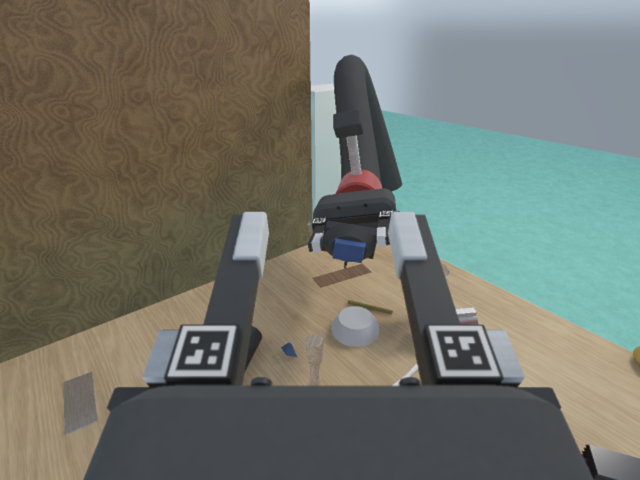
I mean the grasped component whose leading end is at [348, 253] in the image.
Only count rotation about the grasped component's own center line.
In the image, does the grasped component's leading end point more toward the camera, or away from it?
toward
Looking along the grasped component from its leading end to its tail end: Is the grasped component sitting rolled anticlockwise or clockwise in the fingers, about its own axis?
clockwise
